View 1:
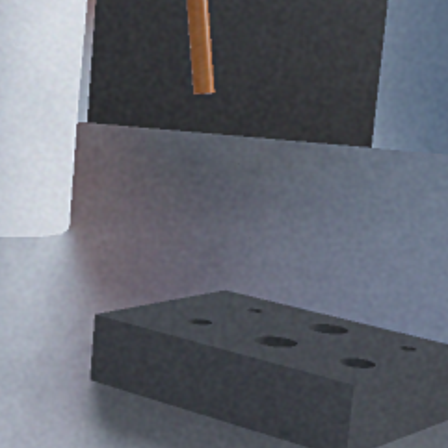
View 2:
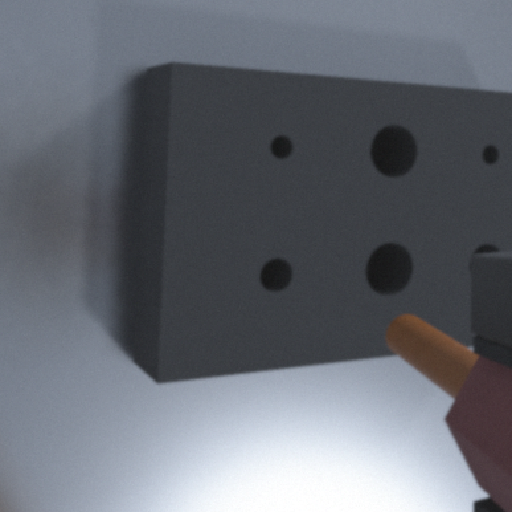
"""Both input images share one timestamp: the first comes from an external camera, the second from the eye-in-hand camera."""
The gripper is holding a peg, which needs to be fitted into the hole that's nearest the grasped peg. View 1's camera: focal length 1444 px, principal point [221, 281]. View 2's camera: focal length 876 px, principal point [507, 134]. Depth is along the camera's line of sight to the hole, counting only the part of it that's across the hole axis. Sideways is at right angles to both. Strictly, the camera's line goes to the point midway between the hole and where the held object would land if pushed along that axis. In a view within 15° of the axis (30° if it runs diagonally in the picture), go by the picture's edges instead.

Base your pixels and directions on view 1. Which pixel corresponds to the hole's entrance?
[200, 321]

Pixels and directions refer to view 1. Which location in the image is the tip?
[203, 93]

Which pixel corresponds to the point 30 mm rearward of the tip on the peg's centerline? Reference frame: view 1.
[197, 3]

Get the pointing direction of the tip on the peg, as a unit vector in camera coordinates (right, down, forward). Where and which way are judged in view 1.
[0.07, 0.99, 0.10]

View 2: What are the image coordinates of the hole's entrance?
[276, 275]

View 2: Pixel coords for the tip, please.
[405, 334]

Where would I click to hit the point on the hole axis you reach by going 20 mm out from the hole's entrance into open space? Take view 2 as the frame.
[308, 286]

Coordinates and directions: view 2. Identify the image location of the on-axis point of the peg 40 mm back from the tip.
[501, 401]

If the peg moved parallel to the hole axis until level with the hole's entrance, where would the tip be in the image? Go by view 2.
[249, 275]

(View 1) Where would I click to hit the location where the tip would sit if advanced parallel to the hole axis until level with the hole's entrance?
[184, 317]

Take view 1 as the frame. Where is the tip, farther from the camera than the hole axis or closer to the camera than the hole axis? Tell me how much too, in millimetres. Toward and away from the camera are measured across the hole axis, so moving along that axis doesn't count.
Farther, 4 mm

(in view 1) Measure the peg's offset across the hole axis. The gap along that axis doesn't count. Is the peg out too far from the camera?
Yes

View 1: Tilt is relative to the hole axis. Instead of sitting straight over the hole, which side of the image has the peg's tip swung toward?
Right

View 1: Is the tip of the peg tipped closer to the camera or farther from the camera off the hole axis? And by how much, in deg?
Closer, 6°

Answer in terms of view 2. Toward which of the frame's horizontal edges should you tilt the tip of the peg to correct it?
Toward the bottom edge

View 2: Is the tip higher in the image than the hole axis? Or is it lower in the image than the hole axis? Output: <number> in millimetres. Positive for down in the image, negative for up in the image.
2
